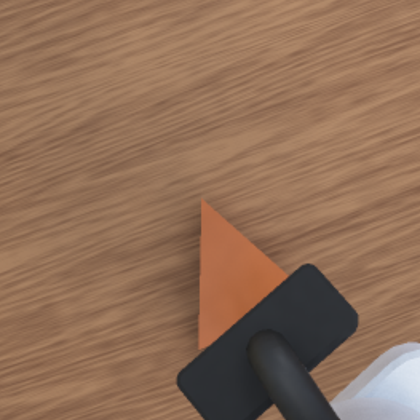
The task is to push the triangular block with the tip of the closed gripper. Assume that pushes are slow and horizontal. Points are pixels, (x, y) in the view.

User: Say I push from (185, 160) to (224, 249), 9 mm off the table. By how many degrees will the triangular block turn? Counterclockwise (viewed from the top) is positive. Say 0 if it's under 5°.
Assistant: 0
